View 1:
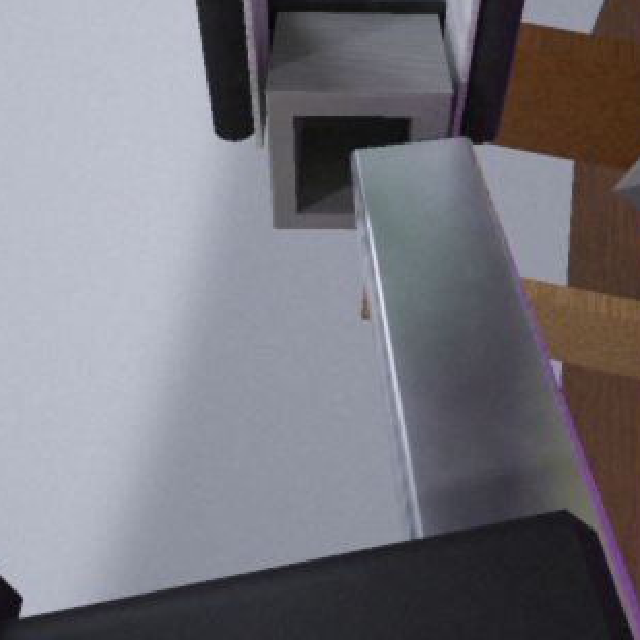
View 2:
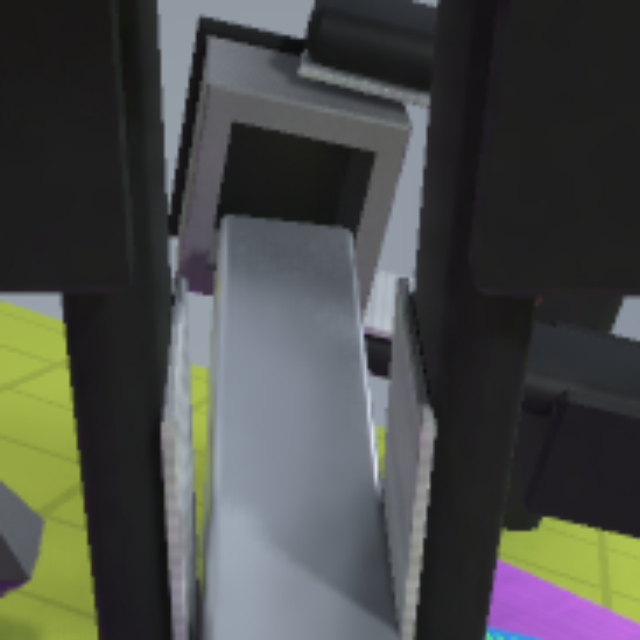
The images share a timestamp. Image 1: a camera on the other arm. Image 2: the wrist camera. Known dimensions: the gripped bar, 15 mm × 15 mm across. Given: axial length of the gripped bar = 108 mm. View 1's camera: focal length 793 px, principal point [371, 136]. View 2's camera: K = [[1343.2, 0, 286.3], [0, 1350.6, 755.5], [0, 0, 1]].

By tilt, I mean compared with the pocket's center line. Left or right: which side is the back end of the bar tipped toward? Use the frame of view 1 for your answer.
Right
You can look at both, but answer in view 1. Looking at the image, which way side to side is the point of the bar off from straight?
Left
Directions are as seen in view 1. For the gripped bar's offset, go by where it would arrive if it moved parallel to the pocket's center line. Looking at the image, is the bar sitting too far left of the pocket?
No
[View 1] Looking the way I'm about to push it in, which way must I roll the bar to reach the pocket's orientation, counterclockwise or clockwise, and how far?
Clockwise, 5.2°.
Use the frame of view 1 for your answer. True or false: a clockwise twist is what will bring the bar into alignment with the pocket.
True
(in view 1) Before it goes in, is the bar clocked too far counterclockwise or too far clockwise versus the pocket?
counterclockwise
